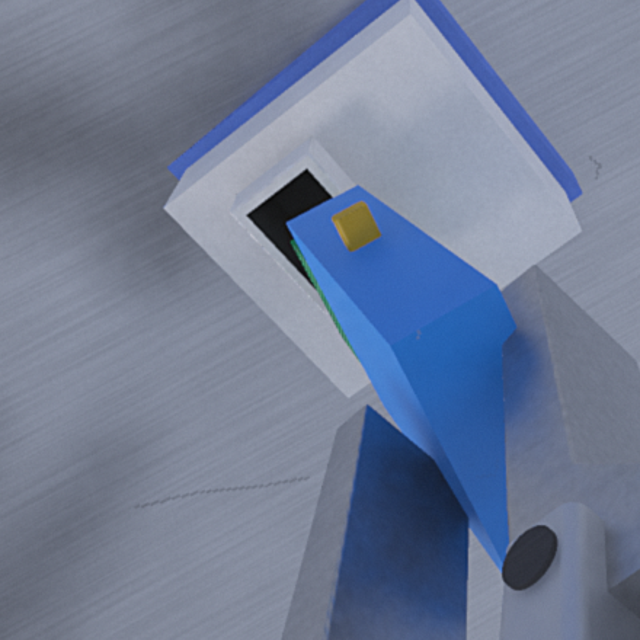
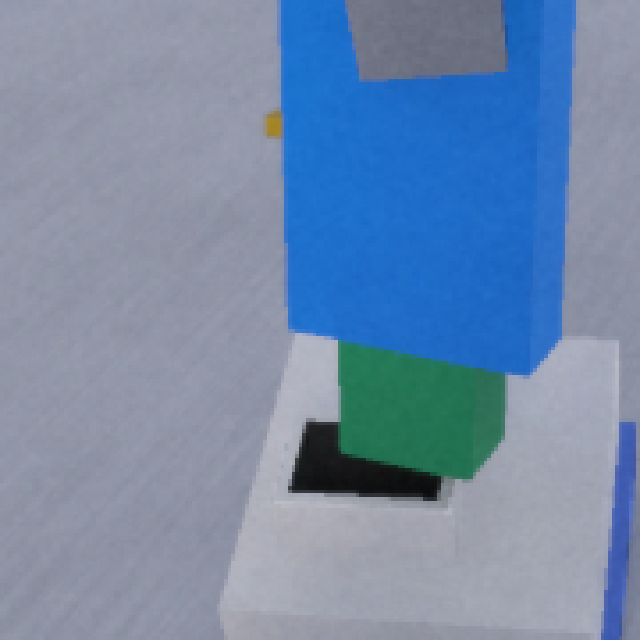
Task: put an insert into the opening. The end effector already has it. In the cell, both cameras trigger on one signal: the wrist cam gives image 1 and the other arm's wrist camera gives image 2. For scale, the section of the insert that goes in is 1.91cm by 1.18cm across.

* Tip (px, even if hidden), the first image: x=346, y=271
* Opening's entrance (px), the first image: x=317, y=236
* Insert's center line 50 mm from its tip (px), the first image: x=437, y=370
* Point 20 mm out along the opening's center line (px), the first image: x=307, y=288
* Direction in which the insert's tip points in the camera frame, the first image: [-0.35, -0.20, 0.92]
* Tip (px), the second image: x=422, y=448
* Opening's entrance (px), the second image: x=370, y=459
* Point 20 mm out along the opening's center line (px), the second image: x=354, y=353
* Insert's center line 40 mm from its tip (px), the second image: x=425, y=166
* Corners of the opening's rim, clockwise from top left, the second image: x=305, y=420, x=451, y=427, x=438, y=500, x=287, y=492
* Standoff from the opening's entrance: 2.3 mm
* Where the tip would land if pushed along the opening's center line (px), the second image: x=424, y=459
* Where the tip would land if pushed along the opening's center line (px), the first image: x=347, y=266

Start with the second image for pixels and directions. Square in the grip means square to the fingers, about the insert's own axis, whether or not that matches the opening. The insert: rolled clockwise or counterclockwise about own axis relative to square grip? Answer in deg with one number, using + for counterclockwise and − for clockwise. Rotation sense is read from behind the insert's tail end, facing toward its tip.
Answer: -22

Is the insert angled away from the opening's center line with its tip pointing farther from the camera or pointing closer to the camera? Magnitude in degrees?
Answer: Closer, 17°

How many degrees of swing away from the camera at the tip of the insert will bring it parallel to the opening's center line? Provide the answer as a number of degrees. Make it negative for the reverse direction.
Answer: 17

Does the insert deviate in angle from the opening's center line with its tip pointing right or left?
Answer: Left

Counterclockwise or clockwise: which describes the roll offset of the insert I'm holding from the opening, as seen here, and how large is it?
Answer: Clockwise, 14°.

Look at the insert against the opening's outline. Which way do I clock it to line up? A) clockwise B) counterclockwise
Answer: B

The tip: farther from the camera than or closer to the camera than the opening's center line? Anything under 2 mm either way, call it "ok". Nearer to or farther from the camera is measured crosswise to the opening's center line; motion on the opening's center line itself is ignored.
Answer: ok

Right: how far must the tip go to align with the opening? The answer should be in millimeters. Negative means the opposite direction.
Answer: -7.2

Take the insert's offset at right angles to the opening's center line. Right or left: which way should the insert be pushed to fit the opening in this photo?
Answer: It should be pushed to the left.

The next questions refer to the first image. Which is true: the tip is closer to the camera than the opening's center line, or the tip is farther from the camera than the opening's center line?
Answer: Farther

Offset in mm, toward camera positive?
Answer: -4.6 mm
